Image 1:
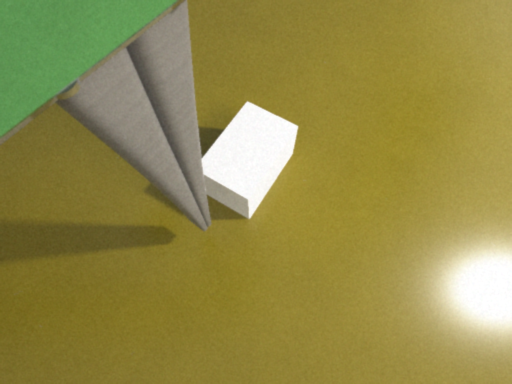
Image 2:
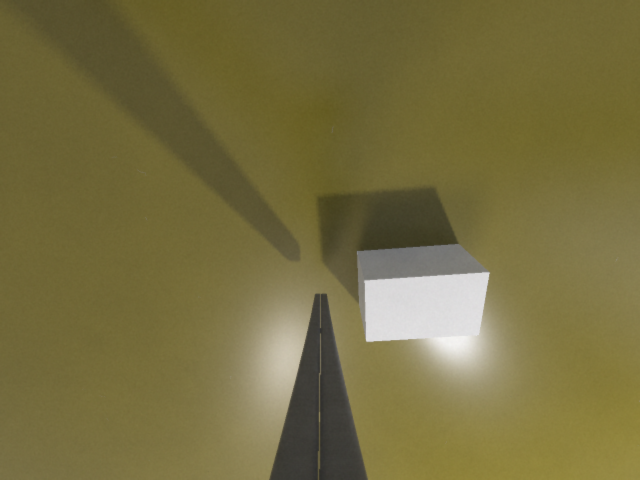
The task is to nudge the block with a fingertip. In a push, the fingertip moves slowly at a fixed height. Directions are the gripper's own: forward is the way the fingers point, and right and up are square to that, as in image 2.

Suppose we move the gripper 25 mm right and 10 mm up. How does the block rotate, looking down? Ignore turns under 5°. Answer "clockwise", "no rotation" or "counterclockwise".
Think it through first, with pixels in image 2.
The push goes from (320, 300) to (371, 284).
In image 2, it goes mostly right.
The center of mass is at (414, 290). Projected to the push's height, it's at (416, 294).
The push's line passes above the center of mass.
Pushing right, above the center of mass, turns it clockwise.
Answer: clockwise

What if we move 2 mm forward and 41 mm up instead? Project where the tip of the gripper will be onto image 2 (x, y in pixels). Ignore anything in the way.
(321, 223)
